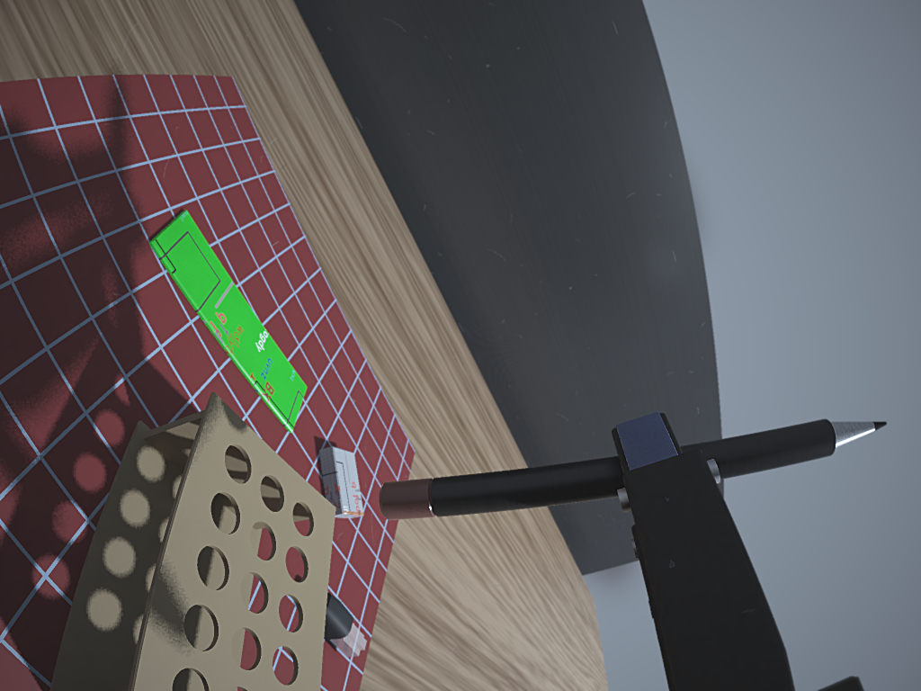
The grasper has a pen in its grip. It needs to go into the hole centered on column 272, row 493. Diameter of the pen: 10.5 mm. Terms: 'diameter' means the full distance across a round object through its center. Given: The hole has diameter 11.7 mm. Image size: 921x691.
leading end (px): (384, 501)
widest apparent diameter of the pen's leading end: 31 px
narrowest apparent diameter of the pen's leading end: 10 px
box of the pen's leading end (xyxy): [379, 485, 389, 516]
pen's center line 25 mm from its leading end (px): (475, 493)
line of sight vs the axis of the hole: 53°
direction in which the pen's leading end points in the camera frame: [-0.98, 0.14, 0.14]
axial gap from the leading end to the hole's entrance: 38.0 mm
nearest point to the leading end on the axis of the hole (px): (379, 466)
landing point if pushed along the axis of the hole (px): (274, 524)
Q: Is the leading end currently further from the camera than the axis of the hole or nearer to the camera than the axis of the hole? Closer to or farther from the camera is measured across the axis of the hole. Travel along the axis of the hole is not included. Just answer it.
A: nearer
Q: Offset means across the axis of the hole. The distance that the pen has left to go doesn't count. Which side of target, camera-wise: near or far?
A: Near.
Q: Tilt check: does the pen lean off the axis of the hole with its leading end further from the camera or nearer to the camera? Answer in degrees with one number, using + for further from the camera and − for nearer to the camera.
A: -6
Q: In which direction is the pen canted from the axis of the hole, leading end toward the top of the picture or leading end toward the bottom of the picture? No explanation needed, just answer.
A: up
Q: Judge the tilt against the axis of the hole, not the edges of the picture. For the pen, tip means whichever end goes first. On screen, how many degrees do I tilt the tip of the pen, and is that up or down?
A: 9°, down
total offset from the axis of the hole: 9.9 mm
